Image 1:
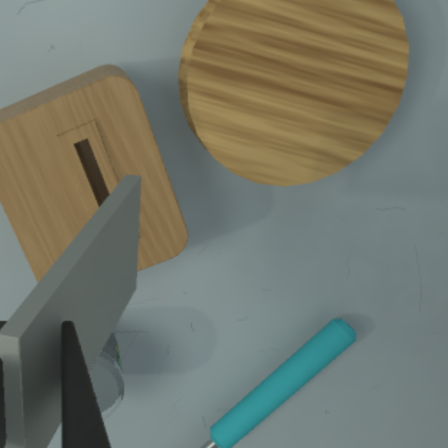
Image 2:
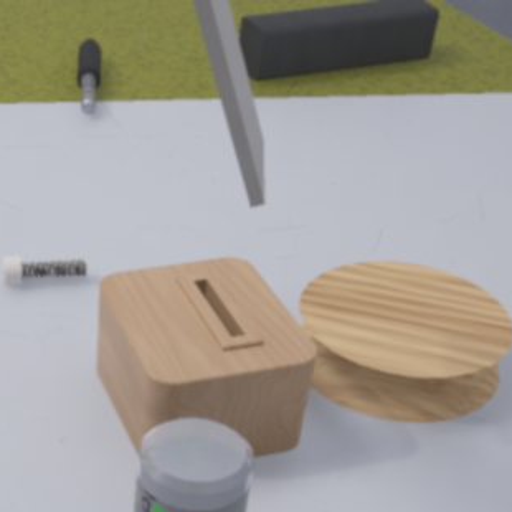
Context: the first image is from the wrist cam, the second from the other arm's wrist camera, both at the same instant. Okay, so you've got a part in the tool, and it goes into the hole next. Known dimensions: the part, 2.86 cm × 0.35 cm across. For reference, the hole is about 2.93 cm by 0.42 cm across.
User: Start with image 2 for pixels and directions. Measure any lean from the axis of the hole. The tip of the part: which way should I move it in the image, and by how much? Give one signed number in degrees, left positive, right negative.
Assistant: 19.7°

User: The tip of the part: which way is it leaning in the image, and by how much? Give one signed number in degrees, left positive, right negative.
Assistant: -19.7°

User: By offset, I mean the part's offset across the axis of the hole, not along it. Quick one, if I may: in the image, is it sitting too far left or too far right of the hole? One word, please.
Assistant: right

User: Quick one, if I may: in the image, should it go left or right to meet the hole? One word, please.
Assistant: left

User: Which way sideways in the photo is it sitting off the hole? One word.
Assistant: right

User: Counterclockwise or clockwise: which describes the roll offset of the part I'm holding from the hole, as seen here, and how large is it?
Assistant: Clockwise, 22.8°.

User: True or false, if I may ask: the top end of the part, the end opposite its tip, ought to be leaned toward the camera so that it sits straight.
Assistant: False

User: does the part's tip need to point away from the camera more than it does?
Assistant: no

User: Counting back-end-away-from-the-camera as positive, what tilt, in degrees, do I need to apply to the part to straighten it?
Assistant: 8.2 degrees
